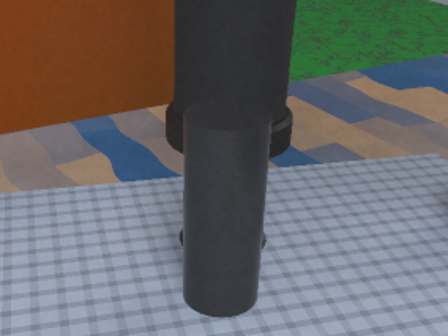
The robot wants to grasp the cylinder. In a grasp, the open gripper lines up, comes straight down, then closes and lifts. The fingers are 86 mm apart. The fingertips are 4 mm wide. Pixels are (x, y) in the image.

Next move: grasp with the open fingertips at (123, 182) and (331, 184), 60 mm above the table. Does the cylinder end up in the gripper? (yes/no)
yes
